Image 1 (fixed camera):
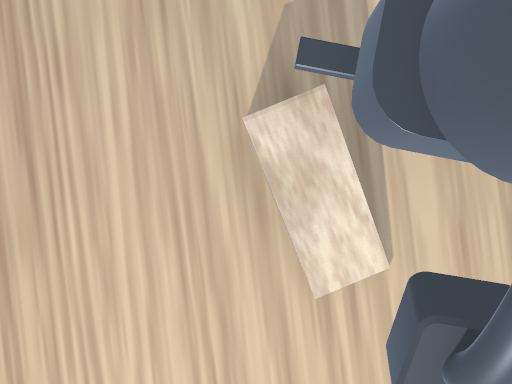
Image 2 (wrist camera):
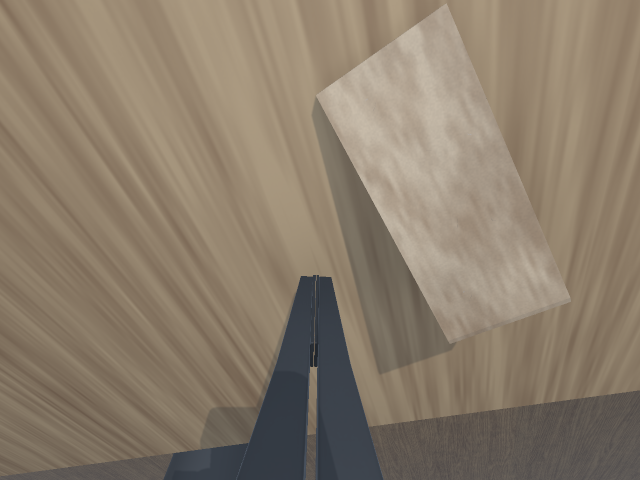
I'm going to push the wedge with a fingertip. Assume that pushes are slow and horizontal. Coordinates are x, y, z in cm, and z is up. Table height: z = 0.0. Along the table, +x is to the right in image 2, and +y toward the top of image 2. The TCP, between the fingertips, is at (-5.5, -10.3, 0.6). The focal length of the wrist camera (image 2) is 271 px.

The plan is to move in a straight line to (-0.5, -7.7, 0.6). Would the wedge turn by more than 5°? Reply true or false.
true

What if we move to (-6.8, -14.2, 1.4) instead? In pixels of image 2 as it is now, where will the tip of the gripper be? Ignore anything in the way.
(287, 360)

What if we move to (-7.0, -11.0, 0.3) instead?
(281, 294)
